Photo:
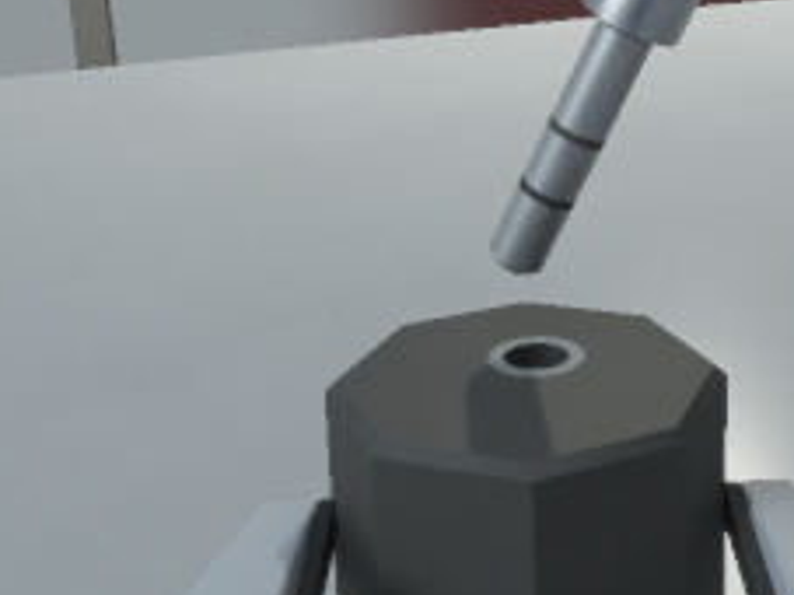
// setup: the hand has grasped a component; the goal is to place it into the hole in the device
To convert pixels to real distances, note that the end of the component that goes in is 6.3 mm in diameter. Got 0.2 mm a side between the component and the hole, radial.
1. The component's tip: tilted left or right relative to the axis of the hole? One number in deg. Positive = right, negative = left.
-25
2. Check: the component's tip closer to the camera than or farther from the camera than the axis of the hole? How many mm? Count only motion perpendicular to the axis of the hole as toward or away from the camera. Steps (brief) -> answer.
Tip at x=512, y=263, hole at x=536, y=356
Gap along the axis ≈ 6.2 mm
Pushed straight in, it lands at x=513, y=317
Its miss has a component of 39.8 px farther from the camera
Scale that way ≈ 3.75 px/mm
Offset = 39.8 / 3.75 = 10.6 mm
Final answer: 10.6 mm farther
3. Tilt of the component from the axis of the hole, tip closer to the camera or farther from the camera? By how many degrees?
8° farther
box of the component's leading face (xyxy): [493, 251, 531, 275]
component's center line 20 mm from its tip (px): x=589, y=104
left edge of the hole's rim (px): x=503, y=357
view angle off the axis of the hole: 66°
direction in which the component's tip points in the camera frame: [-0.42, 0.86, 0.29]
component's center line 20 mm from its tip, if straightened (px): x=507, y=82
